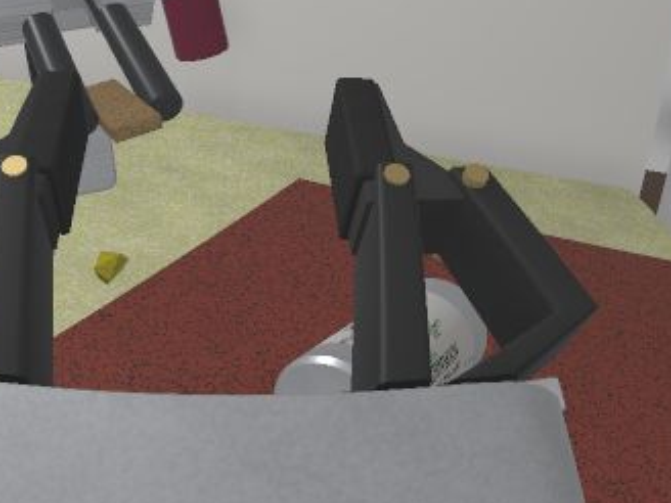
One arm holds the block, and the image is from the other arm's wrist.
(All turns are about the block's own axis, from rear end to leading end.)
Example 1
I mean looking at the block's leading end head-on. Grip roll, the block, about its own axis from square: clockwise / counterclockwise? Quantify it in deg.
7.1 degrees counterclockwise

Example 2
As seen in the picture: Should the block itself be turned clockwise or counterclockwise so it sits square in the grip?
clockwise

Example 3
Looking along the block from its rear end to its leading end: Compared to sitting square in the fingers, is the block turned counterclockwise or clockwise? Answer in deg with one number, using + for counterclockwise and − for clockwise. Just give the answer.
-7.1
